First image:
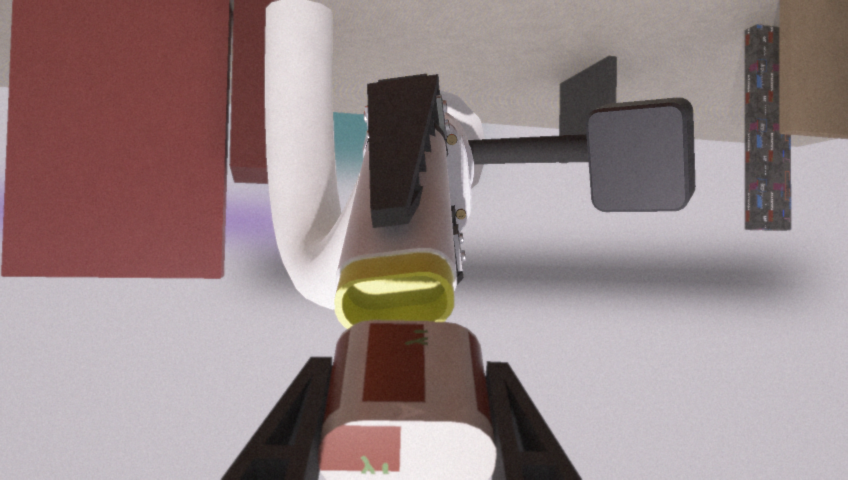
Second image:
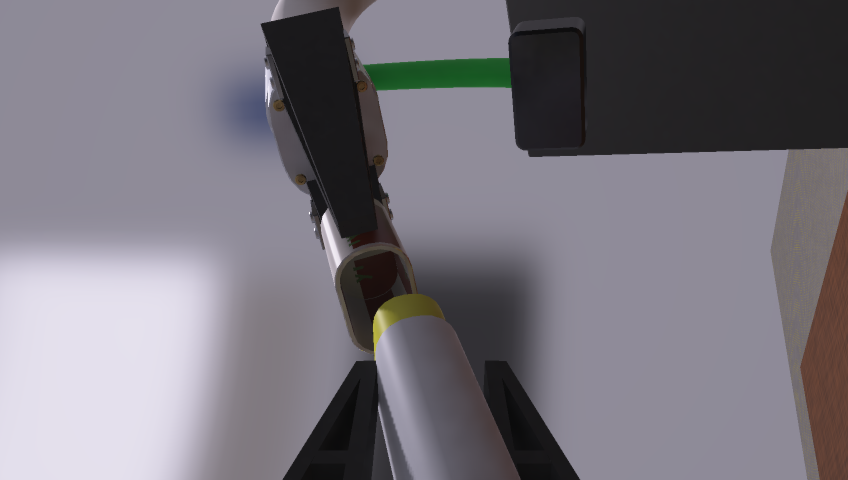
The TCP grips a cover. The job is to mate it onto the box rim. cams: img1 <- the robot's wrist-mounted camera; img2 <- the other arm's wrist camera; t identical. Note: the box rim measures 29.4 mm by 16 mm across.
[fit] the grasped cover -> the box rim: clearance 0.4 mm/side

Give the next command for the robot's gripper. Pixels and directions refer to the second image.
Roll the cover 10.0° counterclockwise, as seen from its tail end. Shift the cover 3.2 mm right and 4.0 mm away from the camera. Then guide it straight on.
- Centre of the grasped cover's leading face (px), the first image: (408, 355)
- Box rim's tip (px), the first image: (394, 303)
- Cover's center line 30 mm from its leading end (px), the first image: (407, 459)
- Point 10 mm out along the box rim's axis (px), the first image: (392, 327)
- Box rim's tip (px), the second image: (408, 348)
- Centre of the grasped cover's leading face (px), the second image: (380, 302)
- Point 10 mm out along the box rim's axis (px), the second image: (400, 323)
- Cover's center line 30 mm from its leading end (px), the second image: (360, 247)
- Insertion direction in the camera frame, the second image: [0.22, 0.44, -0.87]
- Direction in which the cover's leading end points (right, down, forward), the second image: [0.26, 0.45, -0.86]
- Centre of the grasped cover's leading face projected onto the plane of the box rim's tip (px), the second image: (390, 338)
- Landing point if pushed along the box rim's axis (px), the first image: (410, 315)
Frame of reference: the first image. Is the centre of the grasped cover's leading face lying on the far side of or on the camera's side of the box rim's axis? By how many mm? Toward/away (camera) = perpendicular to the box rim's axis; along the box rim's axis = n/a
Far side, 3.3 mm
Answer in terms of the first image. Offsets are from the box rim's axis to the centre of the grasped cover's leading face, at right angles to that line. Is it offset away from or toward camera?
Away
